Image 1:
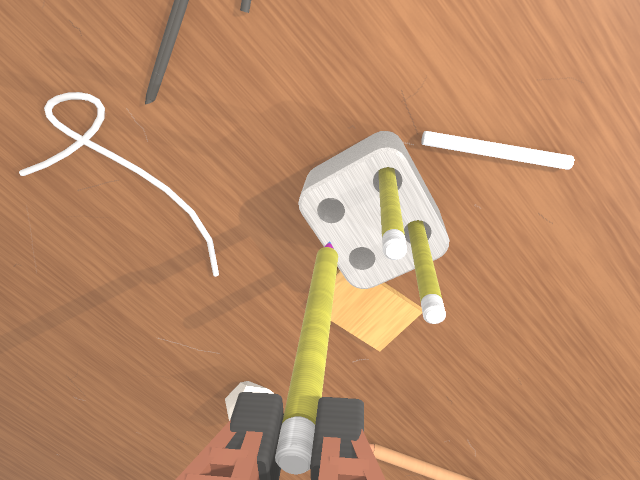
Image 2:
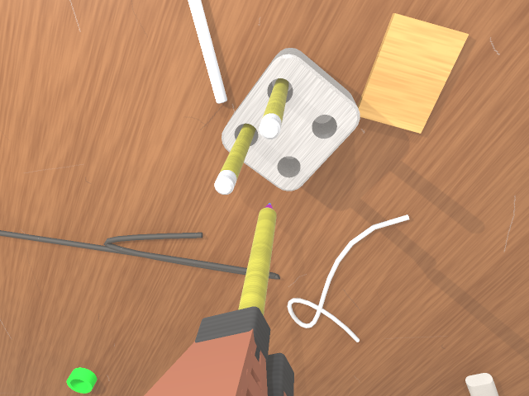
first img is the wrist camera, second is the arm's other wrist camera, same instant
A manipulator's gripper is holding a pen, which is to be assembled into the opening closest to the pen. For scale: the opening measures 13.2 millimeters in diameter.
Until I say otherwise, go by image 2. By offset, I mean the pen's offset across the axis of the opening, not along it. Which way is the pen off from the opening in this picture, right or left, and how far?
Left, 7.2 mm
